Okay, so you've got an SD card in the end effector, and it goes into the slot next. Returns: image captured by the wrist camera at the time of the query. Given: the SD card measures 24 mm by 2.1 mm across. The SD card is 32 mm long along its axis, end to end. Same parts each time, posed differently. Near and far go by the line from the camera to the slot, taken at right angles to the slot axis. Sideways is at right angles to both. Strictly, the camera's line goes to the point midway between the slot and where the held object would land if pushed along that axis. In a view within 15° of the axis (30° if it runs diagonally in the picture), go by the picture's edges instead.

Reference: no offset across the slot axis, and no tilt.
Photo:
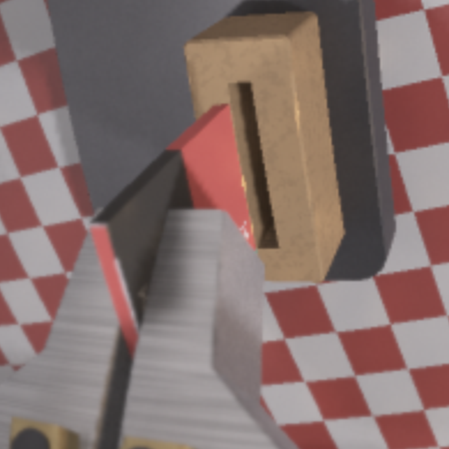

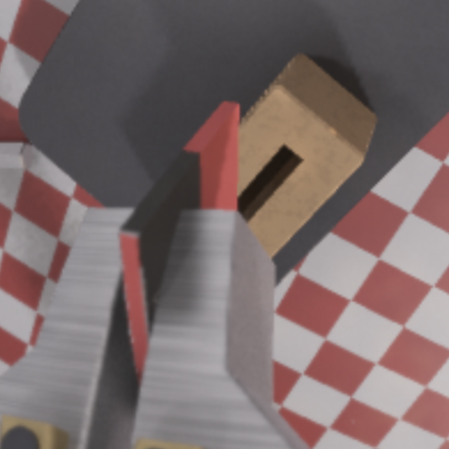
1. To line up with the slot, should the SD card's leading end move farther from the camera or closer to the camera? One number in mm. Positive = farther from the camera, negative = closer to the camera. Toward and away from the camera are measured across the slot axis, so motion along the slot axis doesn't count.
5.3
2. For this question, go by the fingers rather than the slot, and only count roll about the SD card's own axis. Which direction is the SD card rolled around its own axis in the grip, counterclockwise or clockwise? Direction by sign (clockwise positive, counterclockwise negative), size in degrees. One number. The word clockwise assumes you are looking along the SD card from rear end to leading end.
12
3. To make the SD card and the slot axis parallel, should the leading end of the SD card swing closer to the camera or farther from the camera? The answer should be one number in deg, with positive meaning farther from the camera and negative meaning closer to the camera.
0
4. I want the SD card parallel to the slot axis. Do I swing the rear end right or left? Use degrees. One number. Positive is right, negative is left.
0

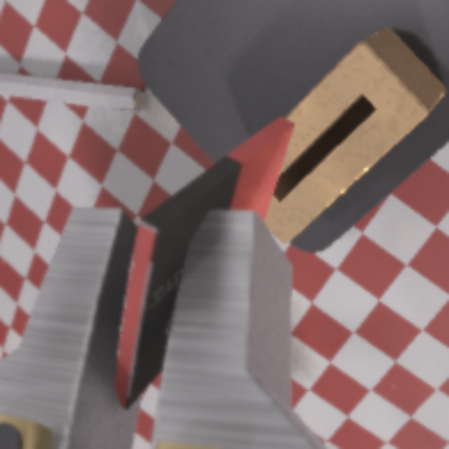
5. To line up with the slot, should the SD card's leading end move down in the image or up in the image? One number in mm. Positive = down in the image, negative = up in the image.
2.4
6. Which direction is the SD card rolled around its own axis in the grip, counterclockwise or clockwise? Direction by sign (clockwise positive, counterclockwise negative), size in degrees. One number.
25
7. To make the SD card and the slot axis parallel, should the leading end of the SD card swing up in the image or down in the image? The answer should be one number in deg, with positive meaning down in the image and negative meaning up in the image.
0
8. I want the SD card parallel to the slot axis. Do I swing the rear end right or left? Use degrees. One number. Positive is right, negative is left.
0

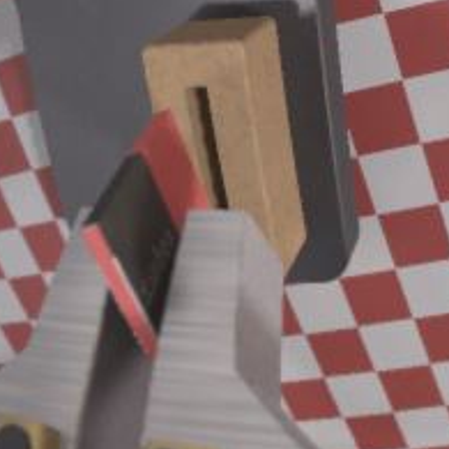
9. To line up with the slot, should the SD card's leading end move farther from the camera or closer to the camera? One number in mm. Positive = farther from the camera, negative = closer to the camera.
0.4
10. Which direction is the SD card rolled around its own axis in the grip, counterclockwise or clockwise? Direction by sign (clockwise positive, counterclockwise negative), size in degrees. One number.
-11
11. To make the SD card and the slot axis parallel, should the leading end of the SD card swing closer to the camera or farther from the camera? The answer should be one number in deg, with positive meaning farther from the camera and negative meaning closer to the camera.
-10
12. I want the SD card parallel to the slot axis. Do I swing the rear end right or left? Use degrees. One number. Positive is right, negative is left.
-9

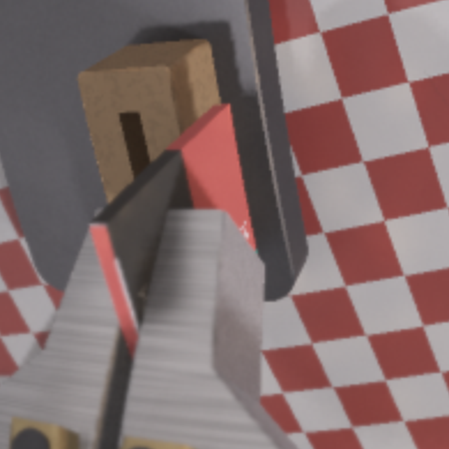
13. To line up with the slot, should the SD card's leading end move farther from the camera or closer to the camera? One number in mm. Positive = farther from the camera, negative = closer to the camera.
13.2
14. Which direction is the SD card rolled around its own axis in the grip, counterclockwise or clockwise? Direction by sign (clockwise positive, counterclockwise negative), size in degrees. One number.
0
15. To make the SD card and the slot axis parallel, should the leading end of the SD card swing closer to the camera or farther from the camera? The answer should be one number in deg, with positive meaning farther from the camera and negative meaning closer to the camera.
0
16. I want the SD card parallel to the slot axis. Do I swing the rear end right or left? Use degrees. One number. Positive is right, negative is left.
0

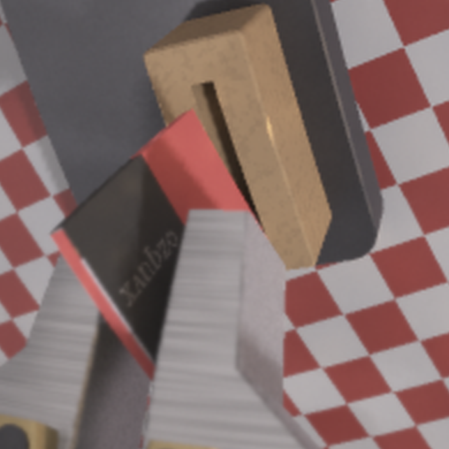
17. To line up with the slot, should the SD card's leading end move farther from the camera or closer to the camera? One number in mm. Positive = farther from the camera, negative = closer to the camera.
1.9
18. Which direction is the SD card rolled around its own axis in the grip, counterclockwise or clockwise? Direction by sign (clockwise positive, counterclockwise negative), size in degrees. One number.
-21
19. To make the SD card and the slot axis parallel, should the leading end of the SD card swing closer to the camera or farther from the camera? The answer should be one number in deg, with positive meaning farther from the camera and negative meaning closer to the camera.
0
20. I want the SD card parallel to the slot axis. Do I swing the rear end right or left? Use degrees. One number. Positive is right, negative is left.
4

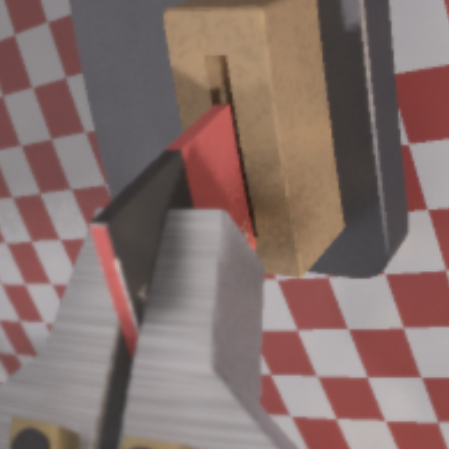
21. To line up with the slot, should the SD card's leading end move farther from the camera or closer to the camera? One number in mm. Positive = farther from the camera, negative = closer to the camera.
-3.0
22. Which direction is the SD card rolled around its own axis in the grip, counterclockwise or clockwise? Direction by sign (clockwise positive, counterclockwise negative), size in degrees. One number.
0
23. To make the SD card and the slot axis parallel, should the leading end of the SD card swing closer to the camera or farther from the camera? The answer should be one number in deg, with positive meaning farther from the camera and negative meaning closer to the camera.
-10
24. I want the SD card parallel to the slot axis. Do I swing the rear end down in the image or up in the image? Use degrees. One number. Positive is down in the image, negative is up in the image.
-6

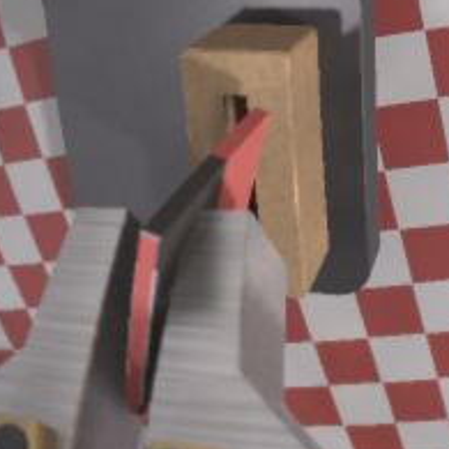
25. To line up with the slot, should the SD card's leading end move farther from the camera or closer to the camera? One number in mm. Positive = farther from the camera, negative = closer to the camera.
2.0
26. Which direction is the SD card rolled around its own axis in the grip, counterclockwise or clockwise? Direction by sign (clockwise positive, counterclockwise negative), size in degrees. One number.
22
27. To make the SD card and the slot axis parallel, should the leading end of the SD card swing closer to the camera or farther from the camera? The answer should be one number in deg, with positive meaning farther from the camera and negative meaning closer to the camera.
0
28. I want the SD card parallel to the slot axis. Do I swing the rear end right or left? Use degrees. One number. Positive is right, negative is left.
0
